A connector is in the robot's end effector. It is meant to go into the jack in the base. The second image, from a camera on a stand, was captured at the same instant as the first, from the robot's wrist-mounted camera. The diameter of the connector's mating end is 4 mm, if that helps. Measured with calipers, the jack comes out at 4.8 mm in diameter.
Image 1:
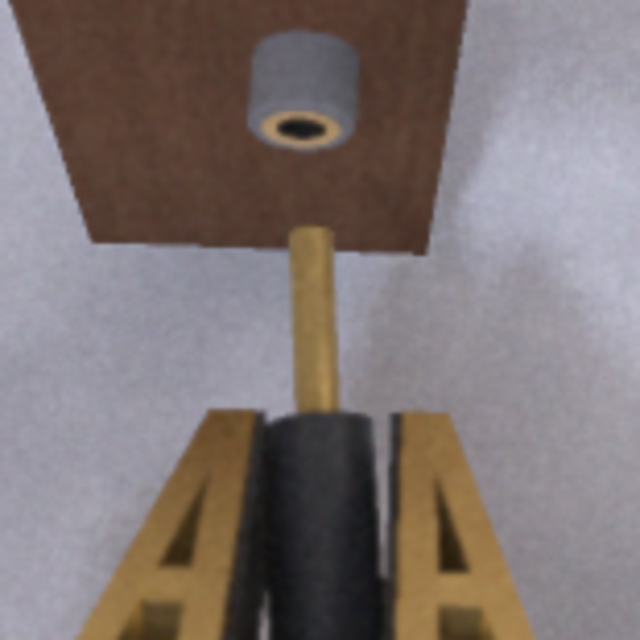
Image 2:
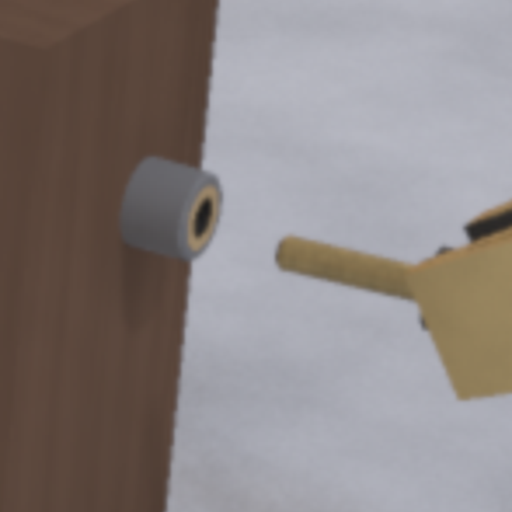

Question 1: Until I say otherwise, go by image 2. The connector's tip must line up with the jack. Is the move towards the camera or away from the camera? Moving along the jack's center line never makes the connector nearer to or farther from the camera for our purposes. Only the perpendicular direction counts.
Towards

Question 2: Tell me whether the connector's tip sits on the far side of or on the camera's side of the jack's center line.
Far side

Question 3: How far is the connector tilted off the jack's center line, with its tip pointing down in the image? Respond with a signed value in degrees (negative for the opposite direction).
2.3
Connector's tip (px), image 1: (310, 228)
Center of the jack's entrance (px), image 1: (301, 128)
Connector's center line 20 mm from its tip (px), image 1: (319, 450)
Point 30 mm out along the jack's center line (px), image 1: (279, 455)
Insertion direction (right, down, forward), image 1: [0.02, -0.85, 0.53]
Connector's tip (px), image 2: (280, 251)
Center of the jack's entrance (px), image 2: (202, 218)
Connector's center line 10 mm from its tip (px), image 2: (365, 271)
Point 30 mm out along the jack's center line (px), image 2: (450, 287)
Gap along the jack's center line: 9.1 mm
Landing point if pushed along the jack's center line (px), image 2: (206, 230)
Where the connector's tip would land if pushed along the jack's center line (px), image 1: (315, 138)
